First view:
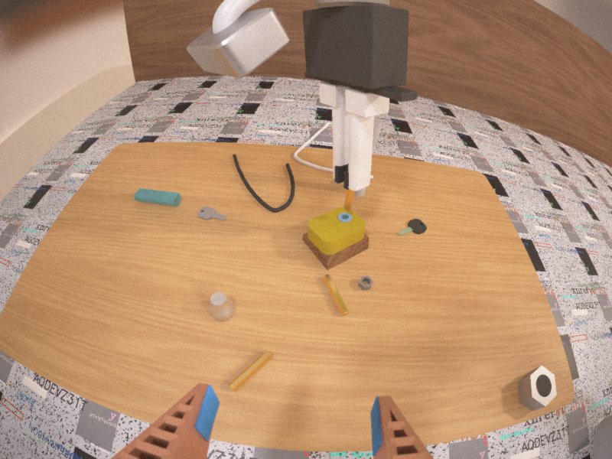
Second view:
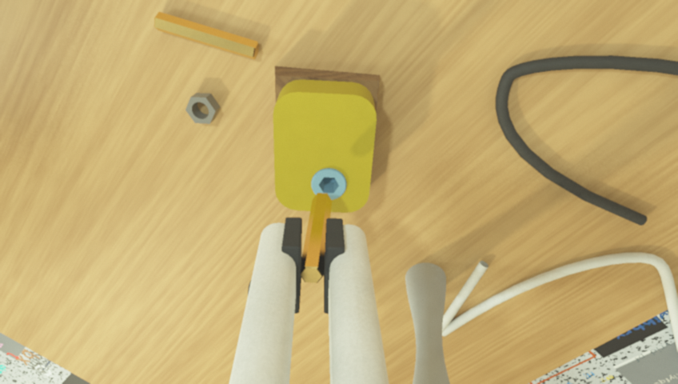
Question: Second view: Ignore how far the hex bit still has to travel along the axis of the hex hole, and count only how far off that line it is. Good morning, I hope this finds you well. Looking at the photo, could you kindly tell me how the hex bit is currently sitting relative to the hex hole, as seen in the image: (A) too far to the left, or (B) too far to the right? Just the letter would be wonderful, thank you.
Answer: A
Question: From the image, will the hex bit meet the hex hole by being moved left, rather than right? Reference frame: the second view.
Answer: No
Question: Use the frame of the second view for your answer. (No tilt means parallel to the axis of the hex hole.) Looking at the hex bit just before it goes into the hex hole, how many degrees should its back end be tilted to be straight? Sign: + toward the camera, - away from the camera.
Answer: +2°
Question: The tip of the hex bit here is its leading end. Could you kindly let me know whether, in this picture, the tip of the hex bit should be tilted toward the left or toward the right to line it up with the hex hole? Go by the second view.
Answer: The tip should be tilted toward the left.
